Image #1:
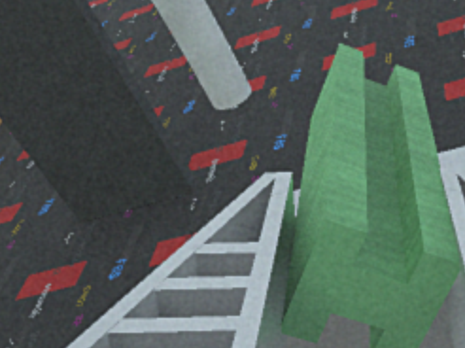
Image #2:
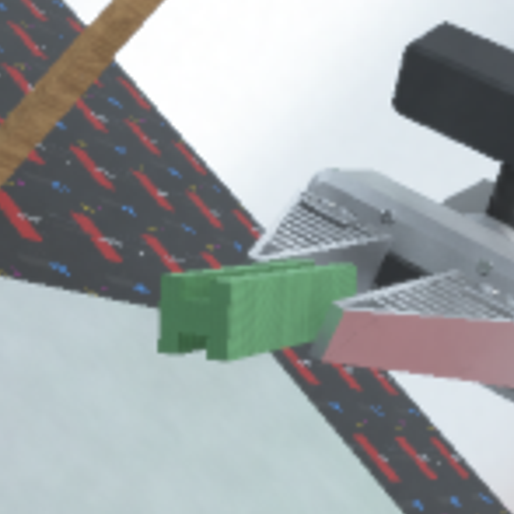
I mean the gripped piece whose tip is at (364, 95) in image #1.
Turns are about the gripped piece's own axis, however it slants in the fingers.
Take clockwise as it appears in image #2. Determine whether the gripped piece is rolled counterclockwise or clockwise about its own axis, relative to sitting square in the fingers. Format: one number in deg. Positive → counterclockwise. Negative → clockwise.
23
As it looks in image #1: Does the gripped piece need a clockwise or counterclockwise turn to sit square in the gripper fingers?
counterclockwise
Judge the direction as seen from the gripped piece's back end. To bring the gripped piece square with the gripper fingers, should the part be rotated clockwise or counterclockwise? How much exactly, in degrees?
counterclockwise, 23 degrees
